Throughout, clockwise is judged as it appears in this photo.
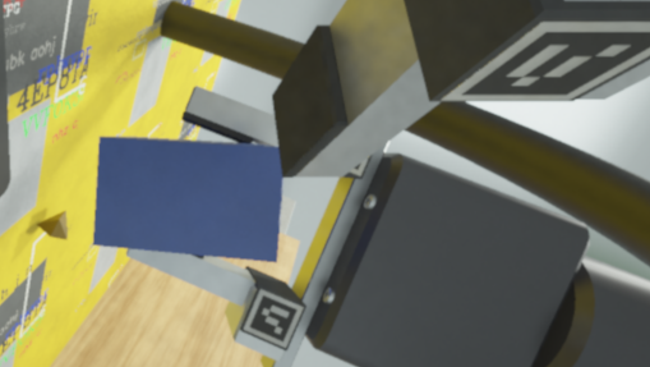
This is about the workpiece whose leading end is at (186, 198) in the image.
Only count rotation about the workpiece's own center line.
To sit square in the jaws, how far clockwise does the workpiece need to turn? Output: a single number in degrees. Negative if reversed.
18

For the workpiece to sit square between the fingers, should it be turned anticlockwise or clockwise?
clockwise
